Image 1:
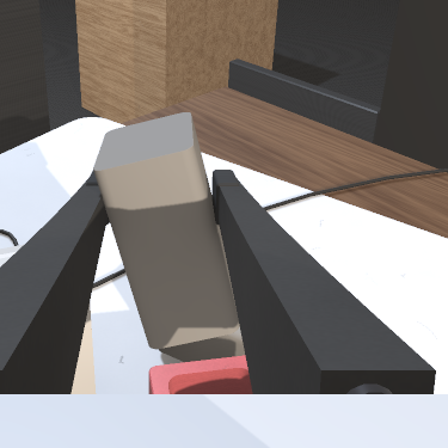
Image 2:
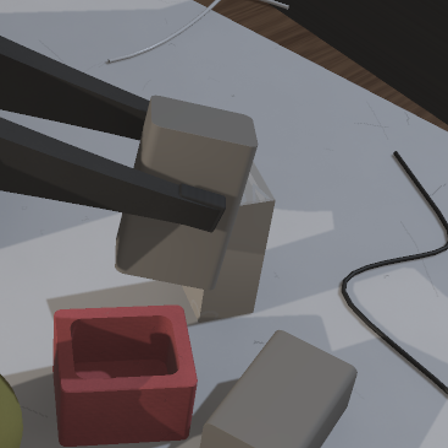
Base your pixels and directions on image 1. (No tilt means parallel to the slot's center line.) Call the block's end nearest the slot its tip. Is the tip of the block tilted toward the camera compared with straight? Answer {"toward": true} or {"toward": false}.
{"toward": true}
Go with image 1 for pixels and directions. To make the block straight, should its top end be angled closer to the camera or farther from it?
It should be angled closer to the camera.
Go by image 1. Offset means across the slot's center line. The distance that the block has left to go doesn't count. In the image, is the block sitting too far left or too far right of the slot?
Left
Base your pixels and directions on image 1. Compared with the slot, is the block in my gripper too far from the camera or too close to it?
It's too far from the camera.
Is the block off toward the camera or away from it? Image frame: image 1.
away
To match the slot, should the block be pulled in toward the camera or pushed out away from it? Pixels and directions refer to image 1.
Pulled in
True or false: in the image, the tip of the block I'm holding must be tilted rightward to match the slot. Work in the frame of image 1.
False
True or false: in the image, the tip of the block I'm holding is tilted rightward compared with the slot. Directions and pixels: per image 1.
True
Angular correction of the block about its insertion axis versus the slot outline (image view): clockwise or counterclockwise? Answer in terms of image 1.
counterclockwise
